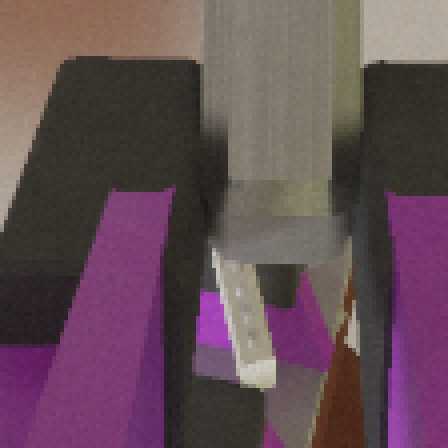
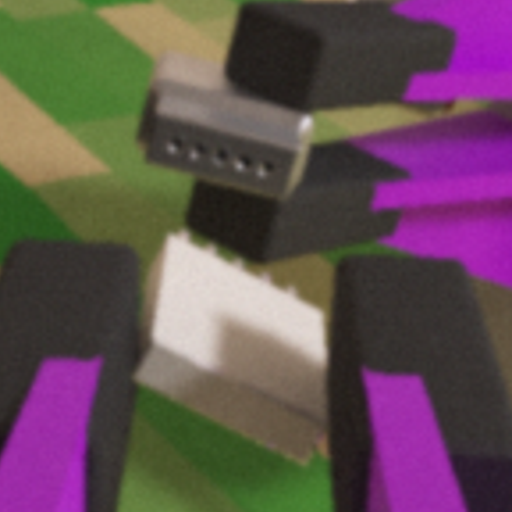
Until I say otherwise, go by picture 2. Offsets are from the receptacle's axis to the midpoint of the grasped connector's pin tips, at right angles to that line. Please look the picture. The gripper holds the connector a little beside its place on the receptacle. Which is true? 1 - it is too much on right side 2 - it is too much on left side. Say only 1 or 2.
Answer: 1
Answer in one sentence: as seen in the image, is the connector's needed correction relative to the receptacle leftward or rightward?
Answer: Its needed correction is leftward.
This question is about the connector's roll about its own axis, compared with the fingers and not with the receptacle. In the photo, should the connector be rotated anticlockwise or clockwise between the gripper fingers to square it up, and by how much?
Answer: It should be rotated 26° anticlockwise between the fingers.
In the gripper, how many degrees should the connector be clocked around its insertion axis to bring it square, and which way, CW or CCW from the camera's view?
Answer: 26° CCW
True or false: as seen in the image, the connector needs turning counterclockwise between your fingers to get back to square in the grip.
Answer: True
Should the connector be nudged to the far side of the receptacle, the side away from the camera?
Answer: Yes
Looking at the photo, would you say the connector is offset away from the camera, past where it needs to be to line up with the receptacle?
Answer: No
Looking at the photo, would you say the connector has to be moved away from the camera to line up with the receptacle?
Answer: Yes
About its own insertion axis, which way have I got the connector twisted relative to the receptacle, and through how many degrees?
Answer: Clockwise, through 14 degrees.
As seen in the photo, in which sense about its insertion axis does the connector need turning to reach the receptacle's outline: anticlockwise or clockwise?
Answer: anticlockwise
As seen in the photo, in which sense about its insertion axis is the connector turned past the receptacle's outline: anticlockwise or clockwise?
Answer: clockwise
